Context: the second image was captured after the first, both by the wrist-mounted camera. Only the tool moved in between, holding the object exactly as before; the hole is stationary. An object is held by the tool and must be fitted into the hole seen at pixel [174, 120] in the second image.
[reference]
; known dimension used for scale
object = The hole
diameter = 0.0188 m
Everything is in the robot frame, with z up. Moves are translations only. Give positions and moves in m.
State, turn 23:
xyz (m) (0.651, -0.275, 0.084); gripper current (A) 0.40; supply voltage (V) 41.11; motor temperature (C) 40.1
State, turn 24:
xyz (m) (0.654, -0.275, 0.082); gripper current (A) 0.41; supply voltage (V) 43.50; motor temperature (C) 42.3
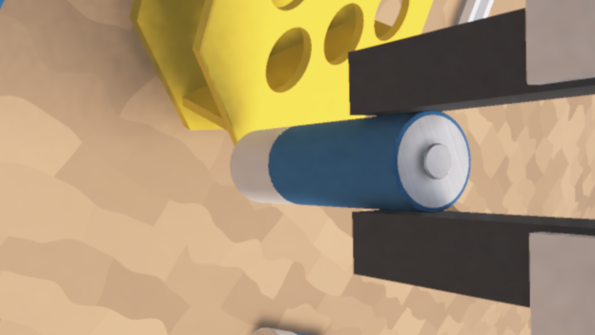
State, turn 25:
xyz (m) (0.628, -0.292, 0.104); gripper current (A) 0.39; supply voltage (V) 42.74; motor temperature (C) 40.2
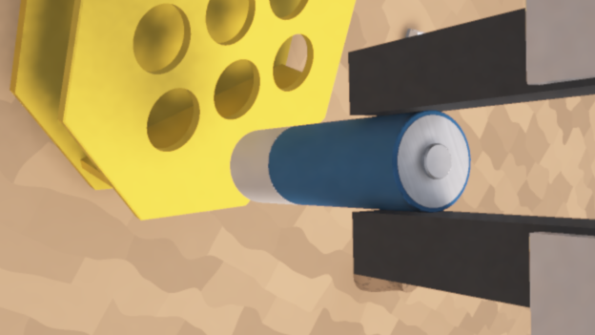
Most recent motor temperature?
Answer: 40.2 C
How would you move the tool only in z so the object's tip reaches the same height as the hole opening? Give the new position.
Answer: (0.628, -0.292, 0.069)
